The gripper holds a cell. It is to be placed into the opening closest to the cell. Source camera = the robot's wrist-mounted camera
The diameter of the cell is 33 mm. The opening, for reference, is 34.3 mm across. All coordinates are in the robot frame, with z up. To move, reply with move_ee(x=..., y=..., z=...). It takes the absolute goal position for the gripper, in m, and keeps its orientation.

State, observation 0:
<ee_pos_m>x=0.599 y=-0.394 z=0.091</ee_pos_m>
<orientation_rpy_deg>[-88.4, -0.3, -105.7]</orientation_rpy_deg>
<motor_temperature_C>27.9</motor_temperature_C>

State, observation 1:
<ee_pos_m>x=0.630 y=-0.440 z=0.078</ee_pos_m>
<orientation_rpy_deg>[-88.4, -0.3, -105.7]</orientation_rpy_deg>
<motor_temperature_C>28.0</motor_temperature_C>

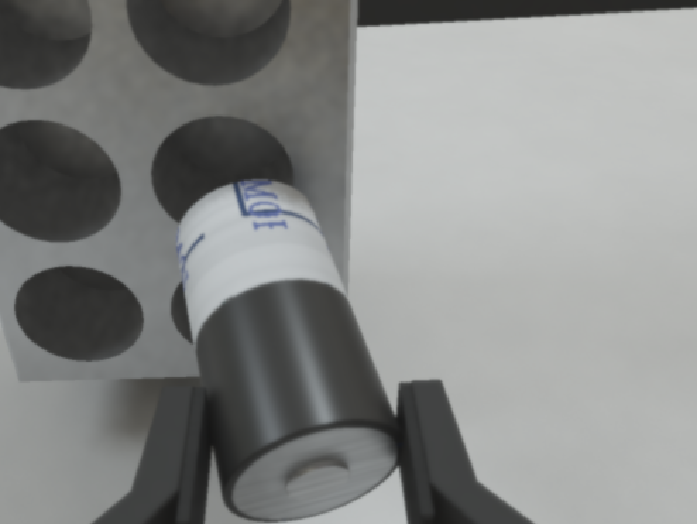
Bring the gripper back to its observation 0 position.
move_ee(x=0.599, y=-0.394, z=0.091)
